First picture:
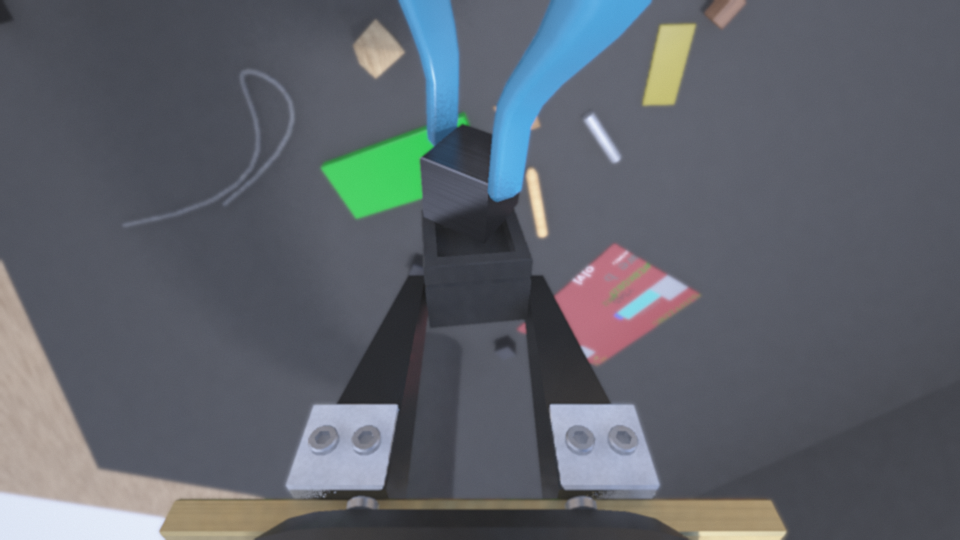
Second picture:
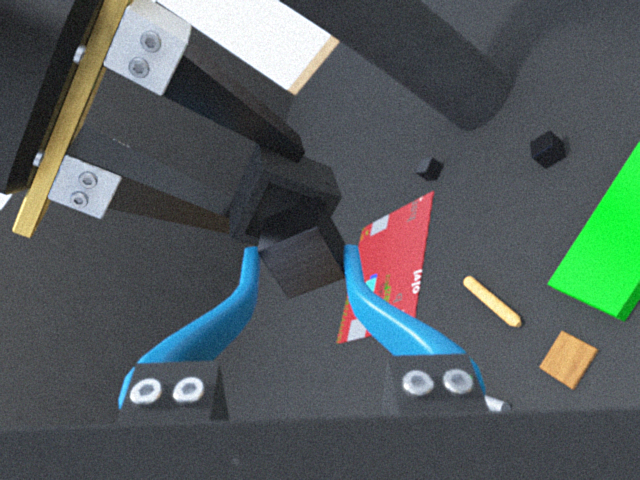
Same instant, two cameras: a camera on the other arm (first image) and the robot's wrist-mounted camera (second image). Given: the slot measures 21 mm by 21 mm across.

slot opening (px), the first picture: [472, 232]
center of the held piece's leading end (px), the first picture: [471, 210]
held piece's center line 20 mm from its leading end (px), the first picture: [474, 151]
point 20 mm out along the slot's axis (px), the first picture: [472, 166]
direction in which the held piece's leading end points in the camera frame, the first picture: [-0.04, 0.66, 0.75]
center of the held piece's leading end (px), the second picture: [305, 230]
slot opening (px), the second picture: [285, 218]
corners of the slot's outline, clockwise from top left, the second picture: [269, 182], [327, 203], [300, 251], [244, 233]
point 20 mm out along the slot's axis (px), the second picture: [291, 254]
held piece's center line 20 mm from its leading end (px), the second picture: [302, 264]
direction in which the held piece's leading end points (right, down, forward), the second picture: [0.01, -0.53, 0.85]
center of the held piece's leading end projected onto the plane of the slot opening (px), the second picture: [304, 226]
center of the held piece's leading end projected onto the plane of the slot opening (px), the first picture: [471, 218]

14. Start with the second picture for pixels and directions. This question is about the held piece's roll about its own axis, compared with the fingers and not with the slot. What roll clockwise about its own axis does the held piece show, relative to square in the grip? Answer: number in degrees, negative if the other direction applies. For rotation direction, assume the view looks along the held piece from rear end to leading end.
-26

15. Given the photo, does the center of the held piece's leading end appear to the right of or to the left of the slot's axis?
right

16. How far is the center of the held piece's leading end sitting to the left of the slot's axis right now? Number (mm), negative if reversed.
-6

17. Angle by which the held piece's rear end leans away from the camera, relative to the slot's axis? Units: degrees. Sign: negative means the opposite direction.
-5

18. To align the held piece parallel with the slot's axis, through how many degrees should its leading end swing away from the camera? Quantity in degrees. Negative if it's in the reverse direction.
-5

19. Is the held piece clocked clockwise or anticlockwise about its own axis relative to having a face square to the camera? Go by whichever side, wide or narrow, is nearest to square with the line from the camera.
anticlockwise

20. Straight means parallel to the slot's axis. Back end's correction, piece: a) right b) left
a

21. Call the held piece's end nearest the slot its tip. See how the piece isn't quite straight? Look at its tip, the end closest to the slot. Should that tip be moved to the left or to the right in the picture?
Left

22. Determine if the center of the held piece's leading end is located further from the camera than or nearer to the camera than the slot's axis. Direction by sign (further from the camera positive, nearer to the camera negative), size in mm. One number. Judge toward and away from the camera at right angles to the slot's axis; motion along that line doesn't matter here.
5

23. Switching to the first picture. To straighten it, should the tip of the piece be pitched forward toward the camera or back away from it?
The tip should be pitched forward toward the camera.
